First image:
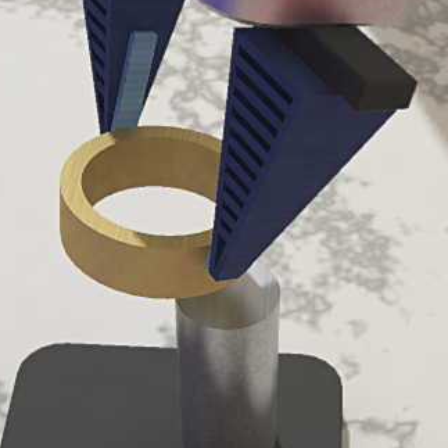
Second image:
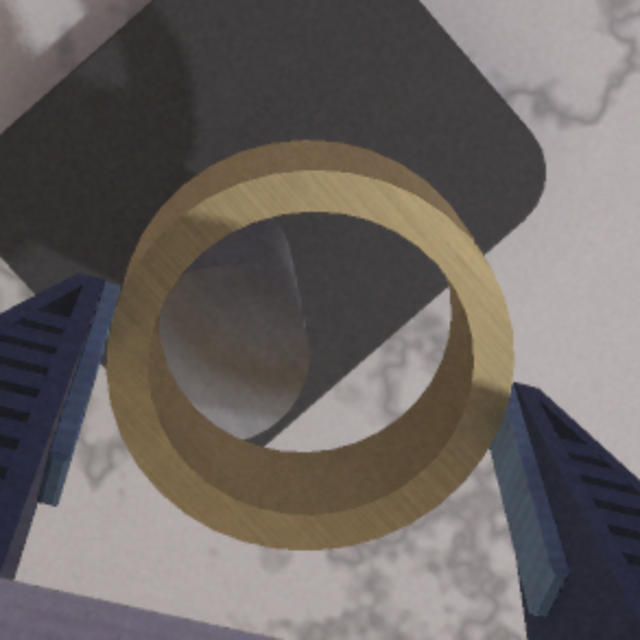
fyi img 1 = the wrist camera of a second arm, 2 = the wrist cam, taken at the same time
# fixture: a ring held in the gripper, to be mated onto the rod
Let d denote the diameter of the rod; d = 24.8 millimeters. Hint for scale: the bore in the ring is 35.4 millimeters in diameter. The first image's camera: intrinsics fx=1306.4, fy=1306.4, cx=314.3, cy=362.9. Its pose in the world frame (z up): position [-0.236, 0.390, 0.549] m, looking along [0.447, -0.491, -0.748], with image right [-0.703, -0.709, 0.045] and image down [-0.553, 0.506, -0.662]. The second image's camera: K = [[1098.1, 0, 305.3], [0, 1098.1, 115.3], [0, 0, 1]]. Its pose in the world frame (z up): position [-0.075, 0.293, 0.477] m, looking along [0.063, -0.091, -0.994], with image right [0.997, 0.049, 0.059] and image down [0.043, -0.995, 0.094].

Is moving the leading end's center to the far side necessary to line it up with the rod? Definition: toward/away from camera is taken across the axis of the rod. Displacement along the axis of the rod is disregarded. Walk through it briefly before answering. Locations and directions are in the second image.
The second image: leading end at [305, 318], rod at [219, 355]
The first image: leading end at [160, 234], rod at [227, 291]
Let g be the gap along the axis, d the offset away from the second image's camera, and s the offset to the right in the second image
s ≈ 11.3 mm
In the second image it looks -4.9 mm out along the axis: 0.3 g + 0.95 d - 0.11 s = -4.9
In the first image it looks 12.7 mm out along the axis: 0.7 g + 0.53 d + 0.48 s = 12.7
Solving: g = 17.5 mm, d = -9.4 mm
=> yes

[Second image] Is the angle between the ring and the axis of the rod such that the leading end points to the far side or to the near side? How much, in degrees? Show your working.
If it were straight, the ring would be seen about 16° from end-on
It's seen about 23° from end-on
Its tail end leans 23 - 16 = 7° to the far side, so its leading end points to the near side
=> near side, 7 degrees

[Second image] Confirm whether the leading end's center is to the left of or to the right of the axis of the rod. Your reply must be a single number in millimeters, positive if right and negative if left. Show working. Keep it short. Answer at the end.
Leading end at [305, 318], rod at [219, 355]
Gap along the axis ≈ 17.5 mm
Pushed straight on, it lands at [298, 282]
Its miss has a component of 83.0 px right
Scale that way ≈ 7.32 px/mm
Offset = 83.0 / 7.32 = 11.3 mm
=> +11.3

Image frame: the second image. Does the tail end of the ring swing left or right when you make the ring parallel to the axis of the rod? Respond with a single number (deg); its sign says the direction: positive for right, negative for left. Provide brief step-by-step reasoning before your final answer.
Leading end at [305, 318]
10 mm back along its center line: [310, 352]
If it were straight, that would be at [311, 342]
The difference has a component of 1.3 px left
At about 8.94 px/mm, that's 1.3 / 8.94 = 0.1 mm
Its tail end leans asin(0.1 / 10) = 1° that way, so its leading end points right
=> +1
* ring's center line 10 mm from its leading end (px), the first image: [163, 198]
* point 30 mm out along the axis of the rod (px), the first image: [226, 193]
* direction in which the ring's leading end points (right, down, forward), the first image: [-0.13, 0.72, 0.69]
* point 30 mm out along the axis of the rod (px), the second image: [213, 440]
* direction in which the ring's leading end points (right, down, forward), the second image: [-0.05, -0.21, 0.98]
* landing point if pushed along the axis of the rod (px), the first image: [164, 289]
